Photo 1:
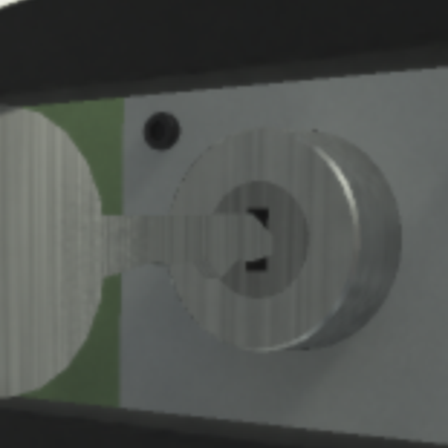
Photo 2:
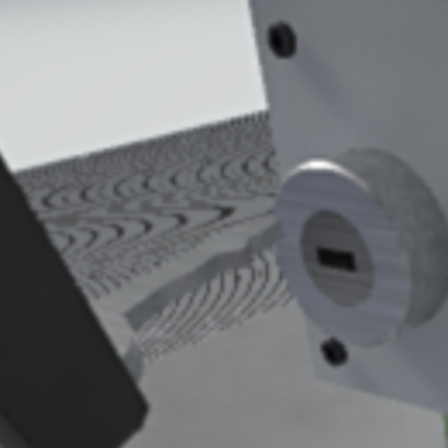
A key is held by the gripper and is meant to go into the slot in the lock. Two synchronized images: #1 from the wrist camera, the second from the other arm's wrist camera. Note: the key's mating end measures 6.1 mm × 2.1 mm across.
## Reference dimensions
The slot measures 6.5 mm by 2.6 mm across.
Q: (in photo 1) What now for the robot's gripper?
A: Swing the key's rear end 7 degrees to the near side, pivoting on its tip. Shift the key 1 mm toward the top of the picture and 6 mm to the far side. Then slide it straight in.
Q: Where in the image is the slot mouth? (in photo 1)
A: (257, 239)
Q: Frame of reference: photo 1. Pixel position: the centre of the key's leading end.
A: (264, 245)
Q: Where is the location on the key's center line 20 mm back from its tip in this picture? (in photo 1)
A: (121, 248)
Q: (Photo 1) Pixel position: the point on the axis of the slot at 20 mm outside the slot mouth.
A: (141, 237)
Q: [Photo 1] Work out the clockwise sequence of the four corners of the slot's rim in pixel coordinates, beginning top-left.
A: (246, 208), (268, 208), (267, 271), (245, 271)
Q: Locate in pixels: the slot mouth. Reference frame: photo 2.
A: (336, 259)
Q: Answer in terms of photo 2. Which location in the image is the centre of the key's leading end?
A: (276, 227)
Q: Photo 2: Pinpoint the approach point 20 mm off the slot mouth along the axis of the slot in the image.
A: (206, 312)
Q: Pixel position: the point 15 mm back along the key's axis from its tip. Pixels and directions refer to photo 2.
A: (174, 283)
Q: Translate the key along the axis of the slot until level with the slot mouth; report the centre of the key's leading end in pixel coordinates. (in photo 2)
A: (331, 207)
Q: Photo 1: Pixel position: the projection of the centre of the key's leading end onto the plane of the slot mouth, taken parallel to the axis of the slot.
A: (312, 245)
